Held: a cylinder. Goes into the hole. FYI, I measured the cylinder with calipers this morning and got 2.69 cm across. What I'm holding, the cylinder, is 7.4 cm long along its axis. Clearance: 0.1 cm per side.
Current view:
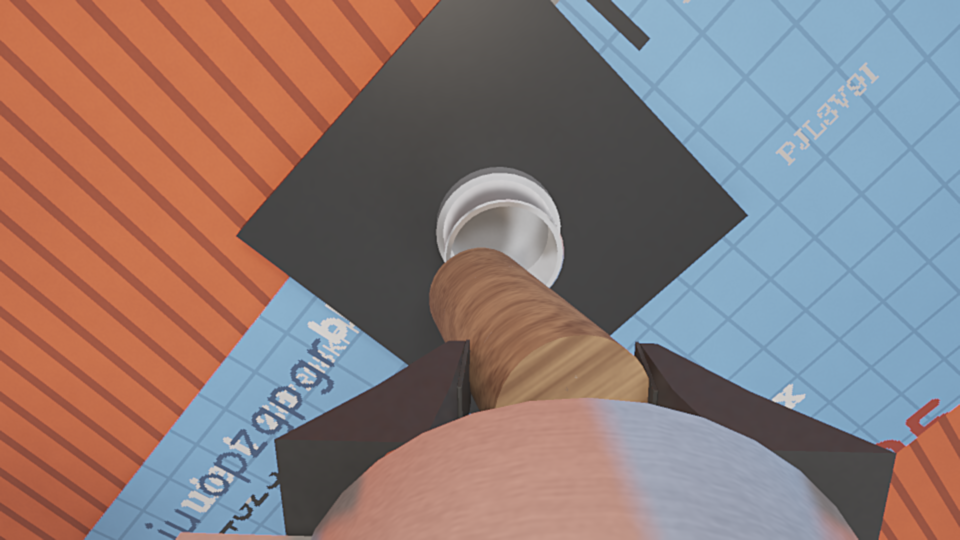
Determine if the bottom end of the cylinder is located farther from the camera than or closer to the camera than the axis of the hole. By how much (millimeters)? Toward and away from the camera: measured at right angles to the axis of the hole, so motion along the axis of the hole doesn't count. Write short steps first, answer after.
Leading end at (479, 297), hole at (504, 257)
Gap along the axis ≈ 6.1 mm
Pushed straight in, it lands at (478, 287)
Its miss has a component of 24.6 px farther from the camera
Scale that way ≈ 3.33 px/mm
Offset = 24.6 / 3.33 = 7.4 mm
So: Farther, 7.4 mm

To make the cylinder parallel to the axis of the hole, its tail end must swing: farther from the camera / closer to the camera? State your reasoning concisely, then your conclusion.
Leading end at (479, 297)
50 mm back along its center line: (532, 362)
If it were straight, that would be at (495, 411)
The difference has a component of 37.1 px closer to the camera
At about 4.22 px/mm, that's 37.1 / 4.22 = 8.8 mm
Its tail end leans asin(8.8 / 50) = 10° that way, so its leading end points farther from the camera
So: Farther

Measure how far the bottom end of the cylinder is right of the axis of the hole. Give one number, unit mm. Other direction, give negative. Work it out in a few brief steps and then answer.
Leading end at (479, 297), hole at (504, 257)
Gap along the axis ≈ 6.1 mm
Pushed straight in, it lands at (478, 287)
Its miss has a component of 31.4 px left
Scale that way ≈ 3.69 px/mm
Offset = 31.4 / 3.69 = 8.5 mm
So: -8.5

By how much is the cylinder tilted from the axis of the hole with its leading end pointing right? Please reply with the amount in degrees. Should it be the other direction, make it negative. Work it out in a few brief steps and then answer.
Leading end at (479, 297)
50 mm back along its center line: (532, 362)
If it were straight, that would be at (495, 411)
The difference has a component of 45.6 px right
At about 5.08 px/mm, that's 45.6 / 5.08 = 9.0 mm
Its tail end leans asin(9.0 / 50) = 10° that way, so its leading end points left
So: -10

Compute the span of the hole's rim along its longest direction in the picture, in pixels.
107 px

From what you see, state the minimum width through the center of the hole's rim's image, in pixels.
97 px

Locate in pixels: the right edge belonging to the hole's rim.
(557, 247)

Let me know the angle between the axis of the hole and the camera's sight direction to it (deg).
24°

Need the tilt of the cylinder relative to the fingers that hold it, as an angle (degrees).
16°

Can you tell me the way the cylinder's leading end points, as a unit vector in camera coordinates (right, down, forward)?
[-0.21, -0.22, 0.95]
